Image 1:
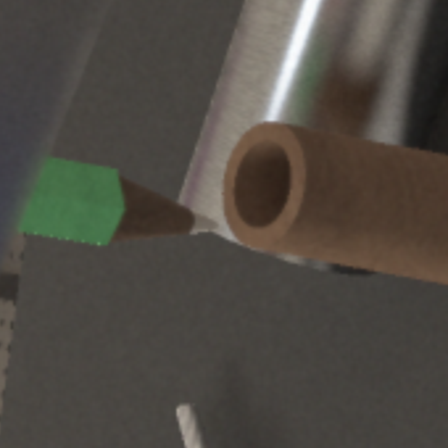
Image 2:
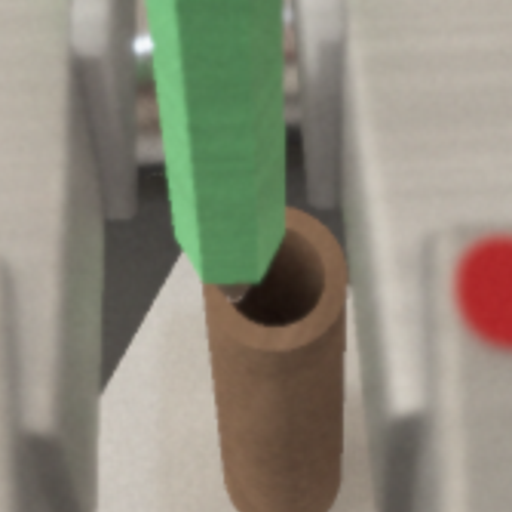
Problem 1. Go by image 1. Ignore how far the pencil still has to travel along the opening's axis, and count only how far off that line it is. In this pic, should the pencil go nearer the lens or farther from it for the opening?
Farther
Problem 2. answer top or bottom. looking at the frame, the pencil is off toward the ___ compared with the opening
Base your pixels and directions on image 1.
bottom
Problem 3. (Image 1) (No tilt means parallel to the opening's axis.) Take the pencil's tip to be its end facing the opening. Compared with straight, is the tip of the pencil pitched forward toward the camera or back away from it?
The tip is pitched back away from the camera.
